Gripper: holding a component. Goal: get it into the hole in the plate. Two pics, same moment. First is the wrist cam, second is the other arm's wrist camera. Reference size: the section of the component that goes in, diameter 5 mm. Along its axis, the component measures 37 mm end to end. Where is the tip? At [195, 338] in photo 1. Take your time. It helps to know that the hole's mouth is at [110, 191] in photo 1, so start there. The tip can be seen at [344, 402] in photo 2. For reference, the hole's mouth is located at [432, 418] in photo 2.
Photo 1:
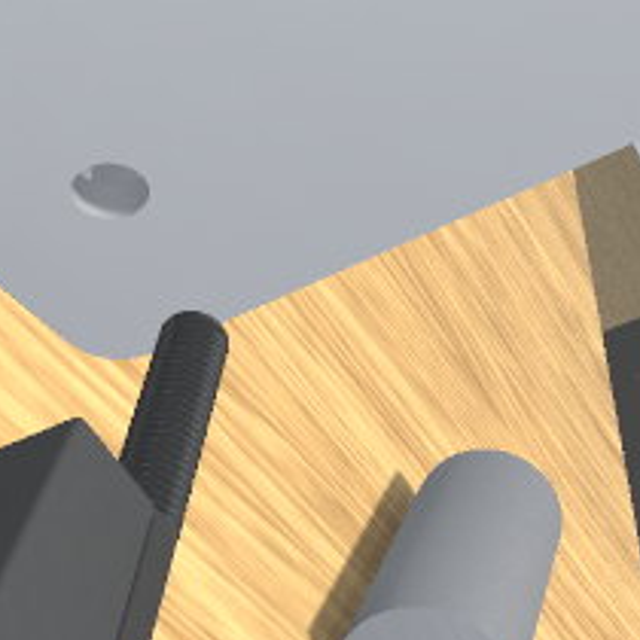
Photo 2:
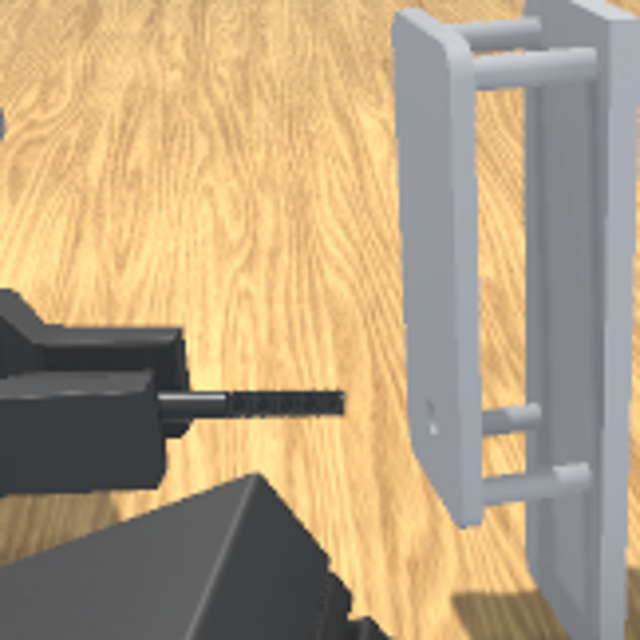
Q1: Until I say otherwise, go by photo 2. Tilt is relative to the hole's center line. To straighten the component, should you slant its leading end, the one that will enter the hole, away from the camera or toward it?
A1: away
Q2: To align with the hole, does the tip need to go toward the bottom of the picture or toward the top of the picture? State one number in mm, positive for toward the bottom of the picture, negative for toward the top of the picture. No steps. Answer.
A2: 5
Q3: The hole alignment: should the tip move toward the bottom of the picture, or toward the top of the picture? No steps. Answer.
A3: Down
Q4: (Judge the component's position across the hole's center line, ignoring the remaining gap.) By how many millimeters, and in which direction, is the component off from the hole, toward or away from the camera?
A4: 4 mm toward the camera
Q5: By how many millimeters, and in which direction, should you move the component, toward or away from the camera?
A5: 4 mm away from the camera
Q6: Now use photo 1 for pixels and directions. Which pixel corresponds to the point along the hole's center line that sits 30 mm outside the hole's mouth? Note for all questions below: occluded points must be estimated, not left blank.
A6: [109, 531]
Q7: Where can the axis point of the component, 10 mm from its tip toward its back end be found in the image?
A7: [168, 428]
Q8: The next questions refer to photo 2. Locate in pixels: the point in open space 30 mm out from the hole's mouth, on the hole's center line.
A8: [259, 442]
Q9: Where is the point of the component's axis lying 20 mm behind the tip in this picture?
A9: [226, 404]
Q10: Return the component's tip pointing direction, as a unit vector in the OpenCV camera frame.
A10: [0.99, -0.01, -0.10]
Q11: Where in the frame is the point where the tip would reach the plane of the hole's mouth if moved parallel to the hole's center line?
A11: [433, 390]
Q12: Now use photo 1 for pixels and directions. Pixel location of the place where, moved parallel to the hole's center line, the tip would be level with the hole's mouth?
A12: [189, 175]
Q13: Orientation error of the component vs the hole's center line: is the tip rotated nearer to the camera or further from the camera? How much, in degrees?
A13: 15° further
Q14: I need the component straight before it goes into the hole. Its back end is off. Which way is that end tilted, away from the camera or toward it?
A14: Toward the camera.
